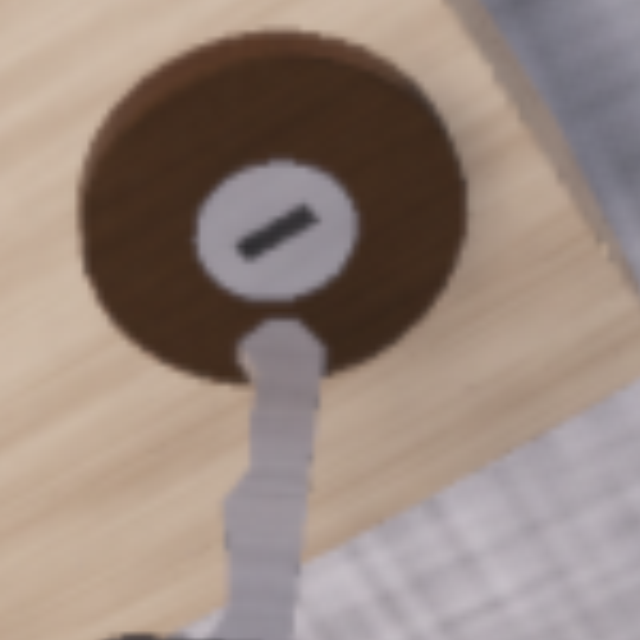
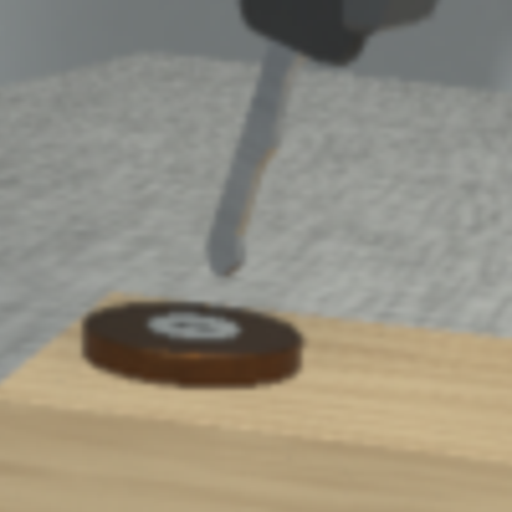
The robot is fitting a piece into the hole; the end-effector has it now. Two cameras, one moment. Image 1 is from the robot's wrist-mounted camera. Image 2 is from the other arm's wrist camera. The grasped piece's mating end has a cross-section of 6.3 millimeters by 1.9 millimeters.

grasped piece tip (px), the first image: (284, 328)
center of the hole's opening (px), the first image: (276, 232)
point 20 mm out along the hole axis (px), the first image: (310, 385)
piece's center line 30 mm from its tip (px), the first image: (241, 635)
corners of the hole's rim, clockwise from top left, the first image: (232, 243), (305, 201), (320, 221), (247, 263)
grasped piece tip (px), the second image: (219, 274)
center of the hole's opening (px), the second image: (193, 326)
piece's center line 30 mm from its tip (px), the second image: (287, 61)
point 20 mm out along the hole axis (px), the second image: (202, 179)
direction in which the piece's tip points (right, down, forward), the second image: [-0.32, 0.87, 0.38]
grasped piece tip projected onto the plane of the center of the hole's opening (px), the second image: (216, 323)
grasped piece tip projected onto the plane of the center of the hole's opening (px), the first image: (274, 279)
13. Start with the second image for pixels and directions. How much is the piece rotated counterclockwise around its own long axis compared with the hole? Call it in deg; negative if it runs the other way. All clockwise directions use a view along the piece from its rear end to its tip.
-32
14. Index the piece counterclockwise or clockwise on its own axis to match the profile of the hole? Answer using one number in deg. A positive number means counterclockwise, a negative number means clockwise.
32
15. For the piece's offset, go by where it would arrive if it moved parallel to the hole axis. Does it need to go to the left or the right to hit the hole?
left
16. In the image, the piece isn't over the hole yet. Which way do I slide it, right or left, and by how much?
Left, 3.0 mm
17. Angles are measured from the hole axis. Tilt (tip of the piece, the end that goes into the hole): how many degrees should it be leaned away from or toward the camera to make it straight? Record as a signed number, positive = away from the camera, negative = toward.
-3°
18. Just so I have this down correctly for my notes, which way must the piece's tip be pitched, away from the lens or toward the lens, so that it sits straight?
Toward
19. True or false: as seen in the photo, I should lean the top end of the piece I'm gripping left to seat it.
True
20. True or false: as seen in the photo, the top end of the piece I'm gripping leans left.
False
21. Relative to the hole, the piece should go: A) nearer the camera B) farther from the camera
A
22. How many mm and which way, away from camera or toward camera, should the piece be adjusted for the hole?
3.1 mm toward the camera.
